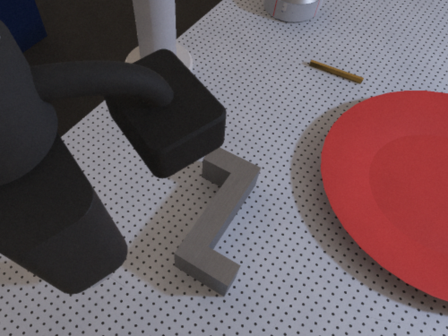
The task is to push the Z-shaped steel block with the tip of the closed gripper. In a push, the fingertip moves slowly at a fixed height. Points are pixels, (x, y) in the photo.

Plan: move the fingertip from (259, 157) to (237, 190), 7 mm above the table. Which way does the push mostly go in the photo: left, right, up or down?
down

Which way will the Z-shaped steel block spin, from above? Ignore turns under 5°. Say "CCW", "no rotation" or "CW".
no rotation
